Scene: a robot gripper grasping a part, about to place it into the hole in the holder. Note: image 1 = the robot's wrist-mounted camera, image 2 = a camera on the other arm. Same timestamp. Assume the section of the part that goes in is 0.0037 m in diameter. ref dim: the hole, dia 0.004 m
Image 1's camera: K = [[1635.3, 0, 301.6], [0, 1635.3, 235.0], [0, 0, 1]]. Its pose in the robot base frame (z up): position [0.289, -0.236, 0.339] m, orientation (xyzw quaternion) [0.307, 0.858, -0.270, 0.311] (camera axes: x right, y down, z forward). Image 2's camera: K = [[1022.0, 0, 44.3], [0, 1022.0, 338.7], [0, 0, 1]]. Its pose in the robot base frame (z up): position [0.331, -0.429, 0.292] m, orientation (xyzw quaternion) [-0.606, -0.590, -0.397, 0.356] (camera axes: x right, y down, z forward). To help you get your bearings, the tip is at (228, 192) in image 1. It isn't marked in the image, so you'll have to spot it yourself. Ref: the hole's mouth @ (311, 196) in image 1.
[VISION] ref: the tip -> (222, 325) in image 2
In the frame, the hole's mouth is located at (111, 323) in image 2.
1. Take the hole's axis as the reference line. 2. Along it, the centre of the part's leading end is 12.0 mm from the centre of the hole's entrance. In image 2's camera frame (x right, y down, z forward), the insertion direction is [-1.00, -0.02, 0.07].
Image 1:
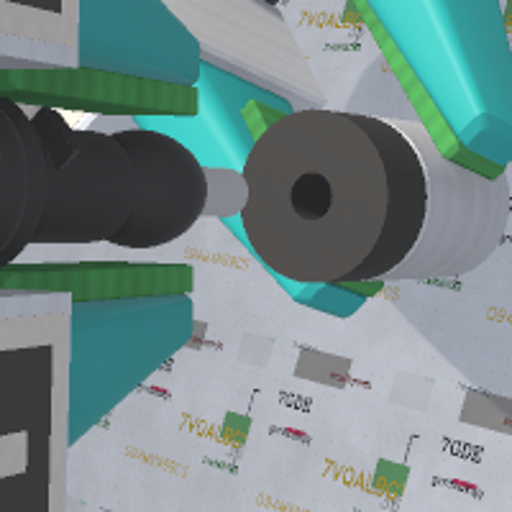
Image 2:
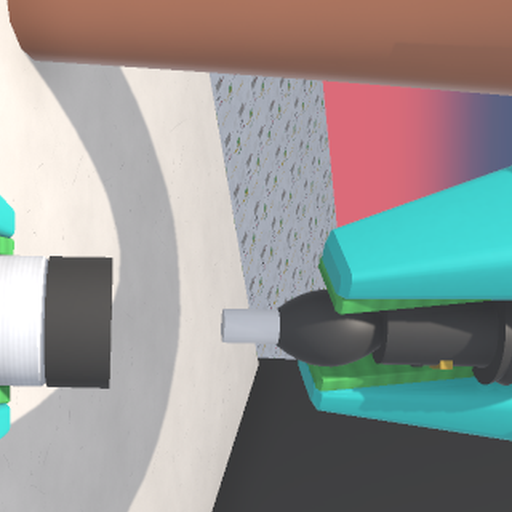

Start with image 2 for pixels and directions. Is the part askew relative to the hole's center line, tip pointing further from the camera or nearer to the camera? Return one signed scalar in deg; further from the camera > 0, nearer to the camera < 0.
0.0
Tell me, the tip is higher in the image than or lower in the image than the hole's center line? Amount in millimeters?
0.0 mm
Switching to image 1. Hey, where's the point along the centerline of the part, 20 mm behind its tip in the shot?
(56, 185)
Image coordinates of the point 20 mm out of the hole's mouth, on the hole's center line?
(166, 190)
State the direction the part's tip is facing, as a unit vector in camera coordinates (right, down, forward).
[0.52, 0.00, 0.85]
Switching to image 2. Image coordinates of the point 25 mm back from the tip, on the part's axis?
(460, 331)
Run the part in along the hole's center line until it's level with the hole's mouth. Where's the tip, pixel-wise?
(111, 323)
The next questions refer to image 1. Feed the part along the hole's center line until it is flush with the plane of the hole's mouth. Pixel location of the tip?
(311, 196)
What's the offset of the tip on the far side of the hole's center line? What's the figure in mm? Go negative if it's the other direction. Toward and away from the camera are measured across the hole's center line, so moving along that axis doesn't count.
0.0
